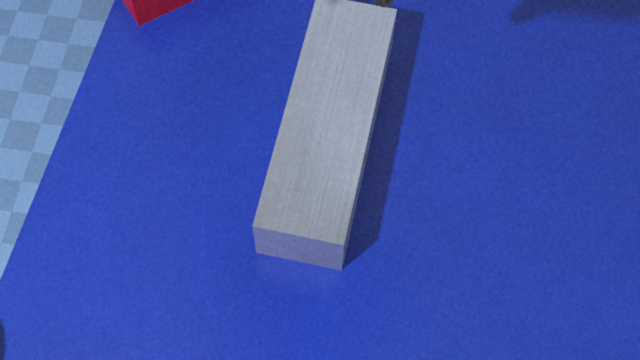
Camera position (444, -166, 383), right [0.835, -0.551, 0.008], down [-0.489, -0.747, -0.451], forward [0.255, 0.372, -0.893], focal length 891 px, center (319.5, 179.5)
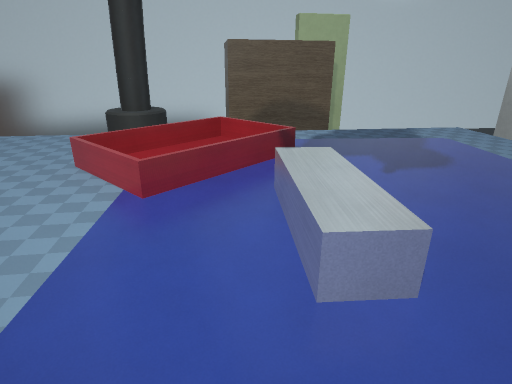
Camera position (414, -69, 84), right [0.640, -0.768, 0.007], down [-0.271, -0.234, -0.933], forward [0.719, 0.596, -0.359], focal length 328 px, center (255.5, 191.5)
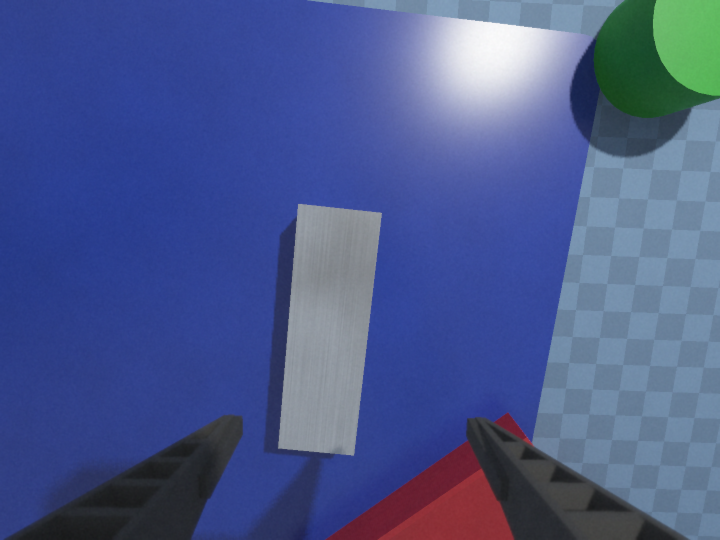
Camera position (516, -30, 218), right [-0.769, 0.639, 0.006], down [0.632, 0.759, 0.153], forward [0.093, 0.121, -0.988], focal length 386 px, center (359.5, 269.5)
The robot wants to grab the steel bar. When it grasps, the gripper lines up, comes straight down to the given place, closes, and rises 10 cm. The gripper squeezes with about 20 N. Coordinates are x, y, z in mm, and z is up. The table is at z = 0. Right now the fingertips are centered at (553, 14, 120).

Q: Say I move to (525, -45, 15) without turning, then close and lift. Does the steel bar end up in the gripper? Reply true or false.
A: false

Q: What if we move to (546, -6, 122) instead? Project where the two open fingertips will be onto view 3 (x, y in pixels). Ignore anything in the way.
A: (210, 356) and (445, 359)

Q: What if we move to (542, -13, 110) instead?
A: (219, 315) and (431, 317)
